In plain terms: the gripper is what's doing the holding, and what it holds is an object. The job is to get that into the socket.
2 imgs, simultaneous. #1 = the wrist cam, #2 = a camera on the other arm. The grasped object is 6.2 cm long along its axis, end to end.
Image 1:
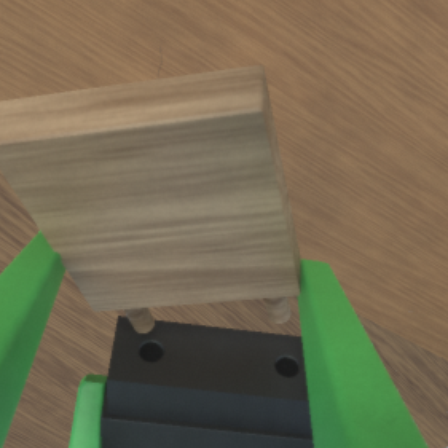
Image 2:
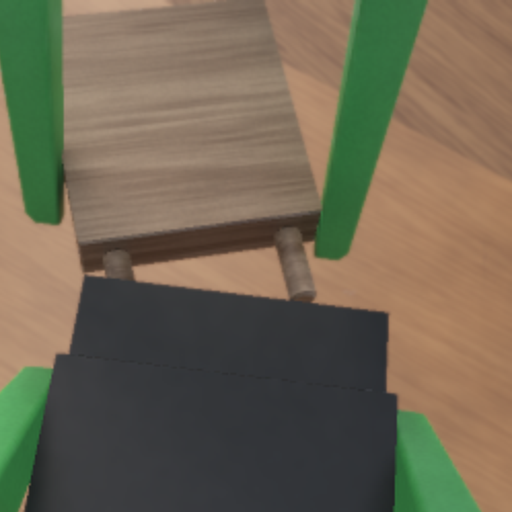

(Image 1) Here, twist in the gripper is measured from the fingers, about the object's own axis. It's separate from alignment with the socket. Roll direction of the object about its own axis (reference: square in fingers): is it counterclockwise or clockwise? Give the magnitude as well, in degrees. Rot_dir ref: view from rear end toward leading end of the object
1° counterclockwise
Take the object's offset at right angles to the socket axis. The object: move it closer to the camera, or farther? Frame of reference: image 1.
Closer
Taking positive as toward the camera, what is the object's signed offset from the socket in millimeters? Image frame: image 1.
-5.7 mm
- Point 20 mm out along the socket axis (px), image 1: (230, 304)
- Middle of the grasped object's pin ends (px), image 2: (218, 313)
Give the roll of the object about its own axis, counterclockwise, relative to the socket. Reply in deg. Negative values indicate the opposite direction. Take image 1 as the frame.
1
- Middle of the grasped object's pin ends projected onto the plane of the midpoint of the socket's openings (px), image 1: (208, 335)
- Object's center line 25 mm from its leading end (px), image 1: (183, 252)
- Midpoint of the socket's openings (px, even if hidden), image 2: (234, 324)
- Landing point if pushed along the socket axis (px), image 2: (214, 341)
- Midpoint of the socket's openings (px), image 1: (219, 358)
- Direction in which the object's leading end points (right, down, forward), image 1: [0.20, 0.51, 0.84]
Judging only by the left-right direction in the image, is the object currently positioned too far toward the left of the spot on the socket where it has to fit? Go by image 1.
Yes
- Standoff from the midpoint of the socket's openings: 5.6 mm
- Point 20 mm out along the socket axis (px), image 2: (245, 226)
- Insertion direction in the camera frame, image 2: [-0.09, 0.91, -0.40]
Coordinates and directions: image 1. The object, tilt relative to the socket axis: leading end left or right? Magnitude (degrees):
18° right
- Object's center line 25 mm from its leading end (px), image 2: (189, 190)
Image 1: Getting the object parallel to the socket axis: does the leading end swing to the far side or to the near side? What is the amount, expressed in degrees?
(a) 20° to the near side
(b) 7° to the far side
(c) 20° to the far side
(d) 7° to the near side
d
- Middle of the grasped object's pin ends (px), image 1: (211, 320)
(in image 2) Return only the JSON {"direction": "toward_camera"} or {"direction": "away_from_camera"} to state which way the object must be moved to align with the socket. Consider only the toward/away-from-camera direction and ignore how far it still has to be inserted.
{"direction": "toward_camera"}
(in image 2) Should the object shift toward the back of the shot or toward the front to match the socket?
Toward the front
